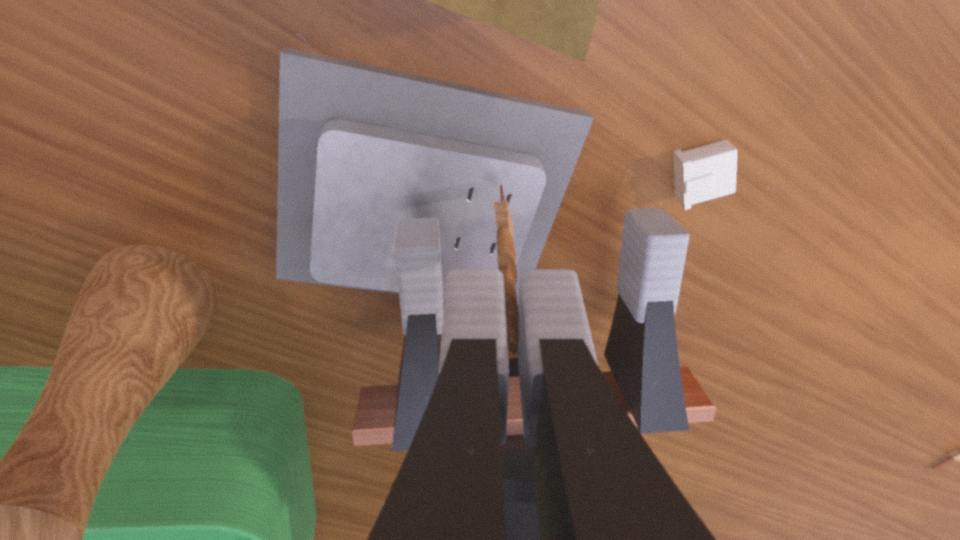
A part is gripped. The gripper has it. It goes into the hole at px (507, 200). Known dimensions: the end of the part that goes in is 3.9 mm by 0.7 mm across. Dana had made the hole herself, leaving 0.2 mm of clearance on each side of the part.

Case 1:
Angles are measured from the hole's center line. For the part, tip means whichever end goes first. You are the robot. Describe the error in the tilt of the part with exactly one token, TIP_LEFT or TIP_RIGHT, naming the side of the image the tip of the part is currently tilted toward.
TIP_RIGHT
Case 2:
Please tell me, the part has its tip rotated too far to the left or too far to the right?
Too far to the right.
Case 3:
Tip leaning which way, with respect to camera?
Away from the camera.
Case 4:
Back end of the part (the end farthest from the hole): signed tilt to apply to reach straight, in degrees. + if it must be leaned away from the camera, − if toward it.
2.5°
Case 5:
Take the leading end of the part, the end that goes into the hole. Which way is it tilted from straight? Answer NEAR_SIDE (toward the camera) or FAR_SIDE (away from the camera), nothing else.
FAR_SIDE
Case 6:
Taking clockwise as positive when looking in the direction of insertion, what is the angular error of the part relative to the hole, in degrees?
-26.9°
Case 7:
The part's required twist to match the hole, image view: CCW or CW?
CW
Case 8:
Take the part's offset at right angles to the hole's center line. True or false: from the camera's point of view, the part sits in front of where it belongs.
True
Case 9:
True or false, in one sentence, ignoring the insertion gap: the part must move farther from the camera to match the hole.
True, it must move farther from the camera.
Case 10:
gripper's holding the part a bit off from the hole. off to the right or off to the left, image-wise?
to the left
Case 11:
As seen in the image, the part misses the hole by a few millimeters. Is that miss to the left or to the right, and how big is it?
To the left, 1 mm
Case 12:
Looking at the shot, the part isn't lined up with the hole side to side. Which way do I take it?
Right
